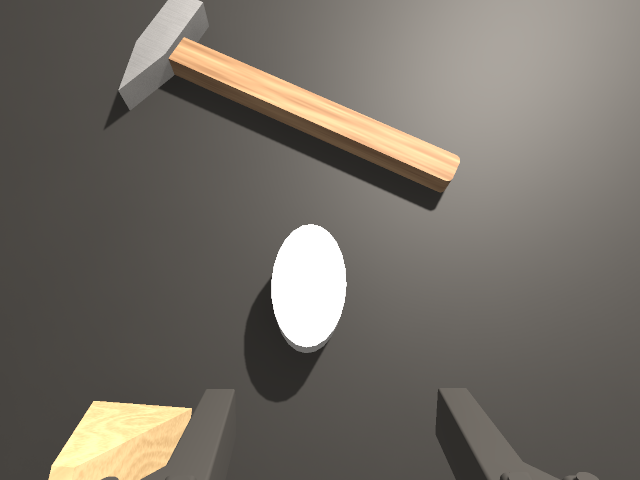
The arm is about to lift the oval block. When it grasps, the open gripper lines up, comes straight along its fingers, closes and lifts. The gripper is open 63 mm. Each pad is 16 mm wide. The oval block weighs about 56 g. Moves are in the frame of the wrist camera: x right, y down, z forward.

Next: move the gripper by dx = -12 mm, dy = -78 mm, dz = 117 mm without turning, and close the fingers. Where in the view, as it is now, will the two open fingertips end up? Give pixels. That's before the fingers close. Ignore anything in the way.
(251, 197) and (365, 197)

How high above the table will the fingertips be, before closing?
38 mm

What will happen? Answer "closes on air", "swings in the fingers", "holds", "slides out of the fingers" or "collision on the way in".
closes on air
